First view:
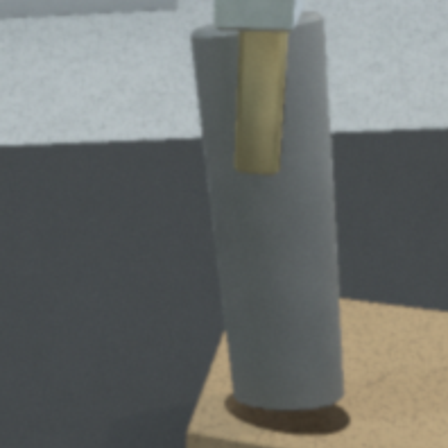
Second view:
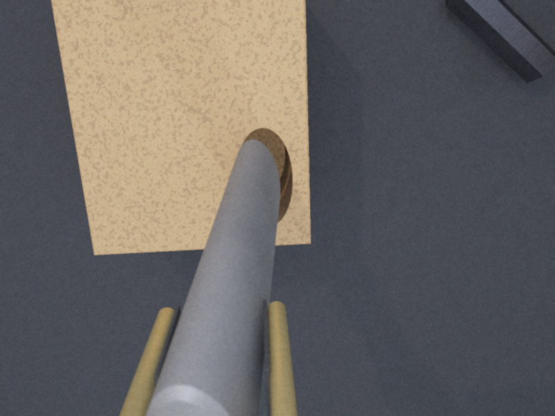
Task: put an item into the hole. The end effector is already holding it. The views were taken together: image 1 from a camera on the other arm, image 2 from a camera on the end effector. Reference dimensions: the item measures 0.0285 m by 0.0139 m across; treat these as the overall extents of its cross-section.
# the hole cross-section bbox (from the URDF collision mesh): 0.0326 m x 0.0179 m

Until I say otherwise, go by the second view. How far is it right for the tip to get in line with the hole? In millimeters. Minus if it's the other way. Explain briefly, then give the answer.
Tip at [257, 181], hole at [264, 179]
Gap along the axis ≈ 2.6 mm
Pushed straight in, it lands at [257, 179]
Its miss has a component of 6.7 px left
Scale that way ≈ 3.16 px/mm
Offset = 6.7 / 3.16 = 2.1 mm
Final answer: 2.1
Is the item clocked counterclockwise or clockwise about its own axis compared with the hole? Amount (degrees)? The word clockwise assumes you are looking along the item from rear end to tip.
Counterclockwise, 4°
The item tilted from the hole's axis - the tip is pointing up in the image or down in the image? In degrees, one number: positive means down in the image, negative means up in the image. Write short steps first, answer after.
Tip at [257, 181]
50 mm back along its center line: [238, 273]
If it were straight, that would be at [258, 241]
The difference has a component of 33.4 px down in the image
At about 4.28 px/mm, that's 33.4 / 4.28 = 7.8 mm
Its rear end leans asin(7.8 / 50) = 9° that way, so its tip points up in the image
Final answer: -9
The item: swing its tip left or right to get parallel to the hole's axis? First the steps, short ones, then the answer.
Tip at [257, 181]
50 mm back along its center line: [238, 273]
If it were straight, that would be at [258, 241]
The difference has a component of 20.3 px left
At about 4.65 px/mm, that's 20.3 / 4.65 = 4.4 mm
Its rear end leans asin(4.4 / 50) = 5° that way, so its tip points right
Final answer: Left
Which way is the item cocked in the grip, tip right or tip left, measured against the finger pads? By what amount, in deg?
Right, 5°
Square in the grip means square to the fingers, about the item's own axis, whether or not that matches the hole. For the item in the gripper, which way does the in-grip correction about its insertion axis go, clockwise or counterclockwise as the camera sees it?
clockwise
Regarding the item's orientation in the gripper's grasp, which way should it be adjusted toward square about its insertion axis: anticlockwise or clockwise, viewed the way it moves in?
Clockwise
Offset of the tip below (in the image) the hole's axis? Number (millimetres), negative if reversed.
0.1
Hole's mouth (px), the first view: [286, 410]
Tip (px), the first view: [288, 398]
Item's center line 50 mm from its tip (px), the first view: [272, 220]
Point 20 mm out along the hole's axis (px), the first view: [291, 349]
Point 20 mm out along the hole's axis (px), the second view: [265, 197]
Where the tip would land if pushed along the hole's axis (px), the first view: [287, 405]
